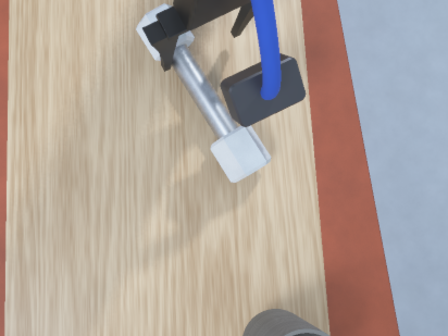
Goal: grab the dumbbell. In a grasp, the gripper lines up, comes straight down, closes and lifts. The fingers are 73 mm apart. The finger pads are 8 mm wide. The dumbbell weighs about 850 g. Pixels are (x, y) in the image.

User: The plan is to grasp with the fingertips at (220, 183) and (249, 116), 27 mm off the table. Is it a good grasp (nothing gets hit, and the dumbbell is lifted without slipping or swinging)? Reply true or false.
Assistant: false
